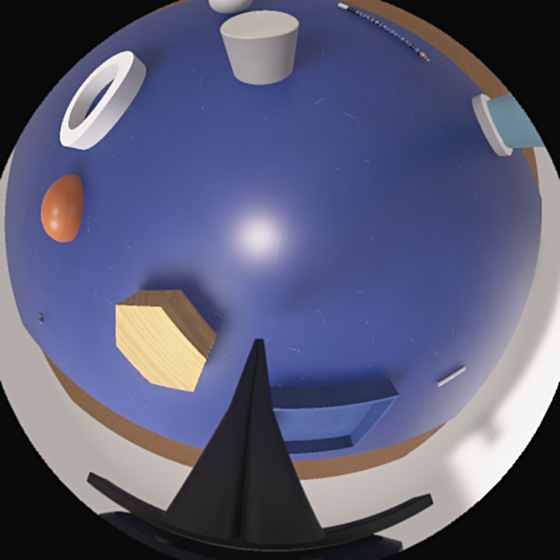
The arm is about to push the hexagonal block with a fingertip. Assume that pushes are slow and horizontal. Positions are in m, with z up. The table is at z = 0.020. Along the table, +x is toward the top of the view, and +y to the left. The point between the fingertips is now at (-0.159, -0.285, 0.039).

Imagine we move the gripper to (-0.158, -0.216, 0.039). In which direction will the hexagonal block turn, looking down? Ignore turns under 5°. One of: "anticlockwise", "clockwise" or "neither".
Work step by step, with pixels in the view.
The push goes from (259, 340) to (163, 333).
In the view, it goes mostly left.
The center of mass is at (162, 342). Projected to the push's height, it's at (159, 345).
The push's line passes above the center of mass.
Pushing left, above the center of mass, turns it counterclockwise.
Answer: anticlockwise
